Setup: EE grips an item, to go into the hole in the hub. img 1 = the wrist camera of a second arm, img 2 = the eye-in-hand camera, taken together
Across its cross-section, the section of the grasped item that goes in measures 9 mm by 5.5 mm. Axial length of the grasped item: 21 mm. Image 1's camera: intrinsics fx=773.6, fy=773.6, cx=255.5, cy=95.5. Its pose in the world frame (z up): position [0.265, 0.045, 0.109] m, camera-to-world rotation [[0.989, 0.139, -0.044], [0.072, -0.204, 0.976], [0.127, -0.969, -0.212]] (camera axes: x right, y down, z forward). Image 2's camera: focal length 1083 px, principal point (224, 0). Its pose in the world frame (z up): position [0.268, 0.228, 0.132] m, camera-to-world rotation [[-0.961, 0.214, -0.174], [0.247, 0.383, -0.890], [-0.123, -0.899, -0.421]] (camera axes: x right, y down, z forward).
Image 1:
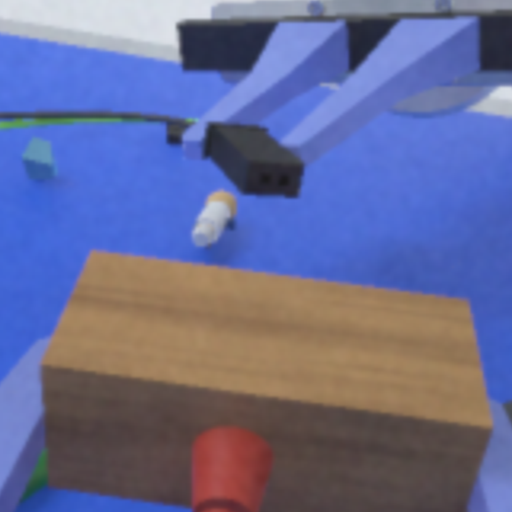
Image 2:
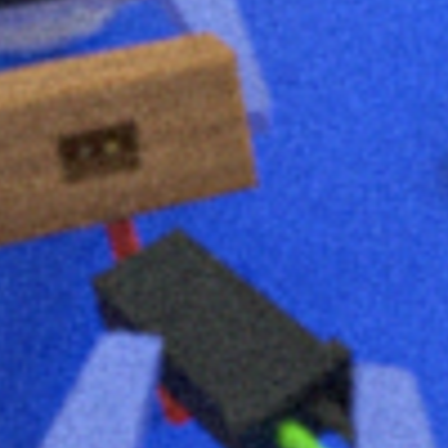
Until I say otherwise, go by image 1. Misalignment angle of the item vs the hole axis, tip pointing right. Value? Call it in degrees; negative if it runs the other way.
22.3
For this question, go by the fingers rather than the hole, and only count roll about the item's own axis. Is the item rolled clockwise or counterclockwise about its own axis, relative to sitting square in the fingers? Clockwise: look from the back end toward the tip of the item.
counterclockwise
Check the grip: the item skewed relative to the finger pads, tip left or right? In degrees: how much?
right, 42.2°
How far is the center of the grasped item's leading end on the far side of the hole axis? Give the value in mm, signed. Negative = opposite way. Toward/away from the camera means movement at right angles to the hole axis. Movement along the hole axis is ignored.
2.2
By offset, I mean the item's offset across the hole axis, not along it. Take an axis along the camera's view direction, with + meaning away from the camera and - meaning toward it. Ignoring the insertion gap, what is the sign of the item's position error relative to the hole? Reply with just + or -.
+
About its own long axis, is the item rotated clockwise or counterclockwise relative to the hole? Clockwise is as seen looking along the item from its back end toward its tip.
counterclockwise
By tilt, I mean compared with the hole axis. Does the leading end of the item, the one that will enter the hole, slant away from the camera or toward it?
toward
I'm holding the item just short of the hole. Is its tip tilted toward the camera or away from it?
Toward the camera.
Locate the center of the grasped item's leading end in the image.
(275, 179)
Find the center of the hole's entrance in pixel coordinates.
(252, 324)
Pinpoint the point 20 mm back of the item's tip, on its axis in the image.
(235, 142)
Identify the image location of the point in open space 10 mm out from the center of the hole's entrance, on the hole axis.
(261, 264)
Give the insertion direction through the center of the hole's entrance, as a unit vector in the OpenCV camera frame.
[-0.10, 0.46, -0.88]
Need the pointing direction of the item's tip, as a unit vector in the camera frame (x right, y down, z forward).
[0.31, 0.22, -0.92]
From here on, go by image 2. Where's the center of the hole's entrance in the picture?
(100, 153)
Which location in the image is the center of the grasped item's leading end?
(138, 274)
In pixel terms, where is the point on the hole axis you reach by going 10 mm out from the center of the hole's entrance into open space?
(109, 177)
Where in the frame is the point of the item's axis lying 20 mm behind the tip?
(290, 410)
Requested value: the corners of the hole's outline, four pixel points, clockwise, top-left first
(54, 137), (136, 119), (145, 168), (64, 186)
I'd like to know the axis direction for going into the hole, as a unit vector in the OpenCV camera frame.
[-0.20, -0.12, 0.97]
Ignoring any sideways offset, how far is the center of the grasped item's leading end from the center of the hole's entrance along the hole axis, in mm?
31.6 mm
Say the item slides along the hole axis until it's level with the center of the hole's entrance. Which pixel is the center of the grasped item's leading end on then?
(103, 171)
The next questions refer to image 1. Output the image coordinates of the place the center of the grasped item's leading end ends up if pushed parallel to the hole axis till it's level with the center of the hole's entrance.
(251, 339)
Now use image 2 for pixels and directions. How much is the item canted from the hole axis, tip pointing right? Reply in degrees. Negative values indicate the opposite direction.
-20.3
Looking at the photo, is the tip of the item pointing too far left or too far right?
It's pointing too far left.
